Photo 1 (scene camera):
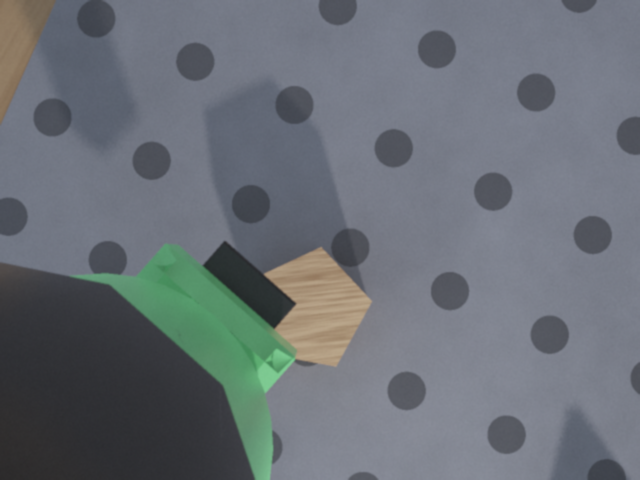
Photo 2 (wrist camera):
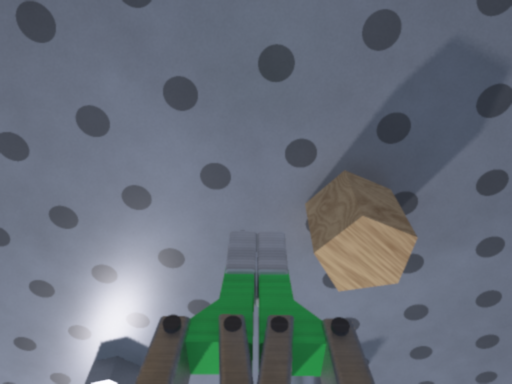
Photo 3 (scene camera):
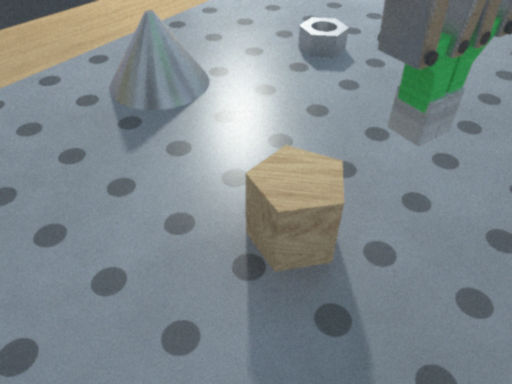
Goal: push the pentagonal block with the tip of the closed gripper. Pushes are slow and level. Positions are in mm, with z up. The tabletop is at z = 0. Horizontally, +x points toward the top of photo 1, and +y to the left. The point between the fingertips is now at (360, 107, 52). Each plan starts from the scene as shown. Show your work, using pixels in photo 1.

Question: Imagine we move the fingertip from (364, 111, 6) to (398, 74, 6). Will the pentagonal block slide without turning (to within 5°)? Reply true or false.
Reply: Center of mass: (309, 306)
Path: (185, 352) to (283, 260)
Looking along the push, its line passes 19 mm left of the center of mass.
Pushing on the left turns it clockwise.
Answer: false

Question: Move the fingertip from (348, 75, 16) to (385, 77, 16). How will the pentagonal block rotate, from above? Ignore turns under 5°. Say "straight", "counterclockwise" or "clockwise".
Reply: Center of mass: (309, 306)
Path: (279, 400) to (274, 296)
Looking along the push, its line passes 13 mm left of the center of mass.
Pushing on the left turns it clockwise.
Answer: clockwise
